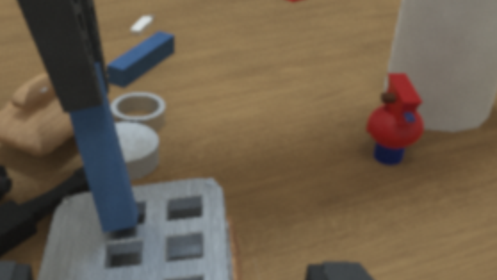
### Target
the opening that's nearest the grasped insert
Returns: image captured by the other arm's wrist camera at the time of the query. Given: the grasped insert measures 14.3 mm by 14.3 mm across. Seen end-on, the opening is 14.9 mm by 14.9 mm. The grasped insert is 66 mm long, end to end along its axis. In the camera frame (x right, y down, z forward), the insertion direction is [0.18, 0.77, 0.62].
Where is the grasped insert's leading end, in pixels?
[121, 222]

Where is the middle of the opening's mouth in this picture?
[128, 214]

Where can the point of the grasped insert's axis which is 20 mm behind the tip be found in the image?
[109, 179]

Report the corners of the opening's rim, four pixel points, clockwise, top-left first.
[113, 205], [145, 201], [143, 223], [110, 227]

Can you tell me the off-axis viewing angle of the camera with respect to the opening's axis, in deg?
52

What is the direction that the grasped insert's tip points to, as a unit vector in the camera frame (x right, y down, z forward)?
[0.22, 0.91, 0.36]

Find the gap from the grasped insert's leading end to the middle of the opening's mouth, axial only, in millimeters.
2.6

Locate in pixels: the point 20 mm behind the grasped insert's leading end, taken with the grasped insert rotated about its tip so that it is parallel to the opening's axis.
[110, 185]

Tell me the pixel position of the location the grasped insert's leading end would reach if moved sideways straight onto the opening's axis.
[126, 209]

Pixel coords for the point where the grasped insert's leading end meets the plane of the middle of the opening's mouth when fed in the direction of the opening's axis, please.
[122, 227]

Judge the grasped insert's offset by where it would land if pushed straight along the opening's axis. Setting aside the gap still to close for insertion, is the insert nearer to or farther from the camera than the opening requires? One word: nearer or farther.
nearer

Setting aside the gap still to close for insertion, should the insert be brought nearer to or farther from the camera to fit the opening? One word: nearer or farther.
farther

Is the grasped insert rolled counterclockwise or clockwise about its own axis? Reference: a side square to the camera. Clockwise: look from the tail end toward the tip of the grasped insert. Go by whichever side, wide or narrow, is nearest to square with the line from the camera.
Clockwise

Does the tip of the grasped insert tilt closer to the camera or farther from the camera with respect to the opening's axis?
Closer

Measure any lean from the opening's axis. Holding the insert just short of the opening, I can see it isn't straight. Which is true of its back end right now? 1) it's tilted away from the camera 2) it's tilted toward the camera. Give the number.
1

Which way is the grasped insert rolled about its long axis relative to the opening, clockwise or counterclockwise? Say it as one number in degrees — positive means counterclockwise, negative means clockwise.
4

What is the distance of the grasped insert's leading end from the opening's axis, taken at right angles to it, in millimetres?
8.7
